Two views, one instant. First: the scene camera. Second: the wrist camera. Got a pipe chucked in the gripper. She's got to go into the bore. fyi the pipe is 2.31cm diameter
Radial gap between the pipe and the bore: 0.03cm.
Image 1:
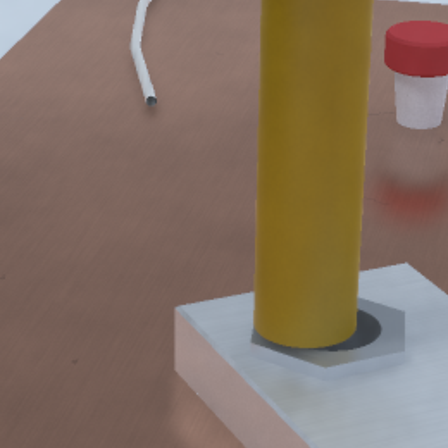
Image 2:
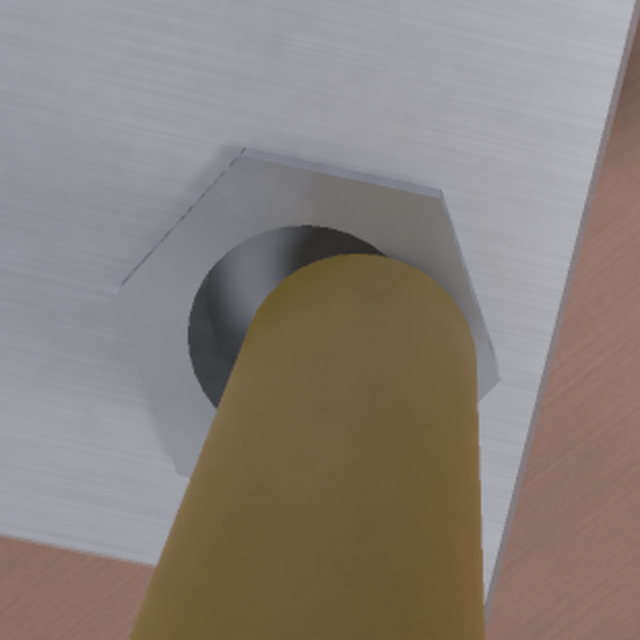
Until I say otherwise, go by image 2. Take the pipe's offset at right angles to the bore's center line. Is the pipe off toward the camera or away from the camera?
away from the camera
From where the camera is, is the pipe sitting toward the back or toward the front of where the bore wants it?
back
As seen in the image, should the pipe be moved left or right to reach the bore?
Left
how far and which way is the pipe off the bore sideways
5.7 mm right
